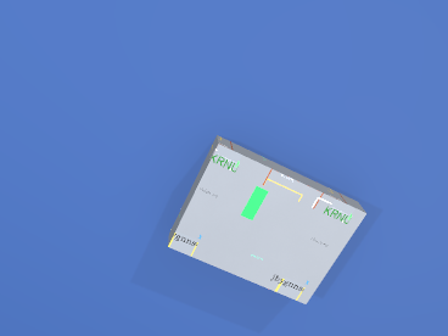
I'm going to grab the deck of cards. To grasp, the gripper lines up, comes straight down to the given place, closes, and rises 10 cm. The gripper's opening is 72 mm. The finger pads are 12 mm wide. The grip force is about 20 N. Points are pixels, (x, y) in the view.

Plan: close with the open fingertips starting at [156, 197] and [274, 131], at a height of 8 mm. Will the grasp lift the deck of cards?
No.
